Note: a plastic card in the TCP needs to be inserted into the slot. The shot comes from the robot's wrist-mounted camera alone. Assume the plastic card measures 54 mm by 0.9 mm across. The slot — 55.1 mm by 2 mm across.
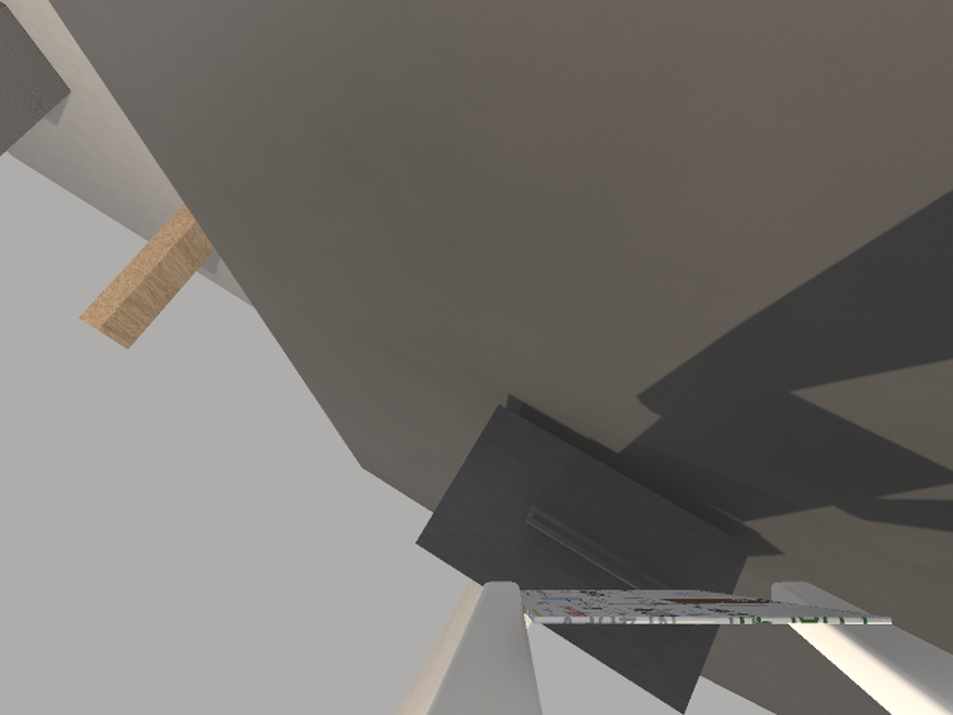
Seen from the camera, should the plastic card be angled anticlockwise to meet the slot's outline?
No
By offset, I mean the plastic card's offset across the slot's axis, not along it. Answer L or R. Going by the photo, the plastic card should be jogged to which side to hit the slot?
R
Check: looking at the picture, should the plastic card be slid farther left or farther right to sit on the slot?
Farther right
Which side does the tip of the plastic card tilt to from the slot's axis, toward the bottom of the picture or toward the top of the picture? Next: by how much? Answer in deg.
1° up
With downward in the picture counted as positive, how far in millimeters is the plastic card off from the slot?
+7.5 mm
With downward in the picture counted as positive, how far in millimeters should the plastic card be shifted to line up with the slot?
-7.5 mm
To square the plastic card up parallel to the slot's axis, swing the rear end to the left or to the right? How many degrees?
1° right
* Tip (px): (602,591)
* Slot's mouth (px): (614,564)
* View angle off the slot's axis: 13°
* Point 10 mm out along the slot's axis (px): (622,563)
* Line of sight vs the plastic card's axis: 11°
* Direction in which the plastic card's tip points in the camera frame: [0.01, 0.34, 0.94]
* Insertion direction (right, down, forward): [0.00, 0.35, 0.94]
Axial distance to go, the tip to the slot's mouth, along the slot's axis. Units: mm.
Unclear when looking along the axis: about 0 to 16 mm. A look from the side would help.
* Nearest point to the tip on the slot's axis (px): (615,564)
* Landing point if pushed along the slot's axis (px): (601,591)
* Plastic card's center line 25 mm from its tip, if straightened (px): (622,594)
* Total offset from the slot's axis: 8.7 mm
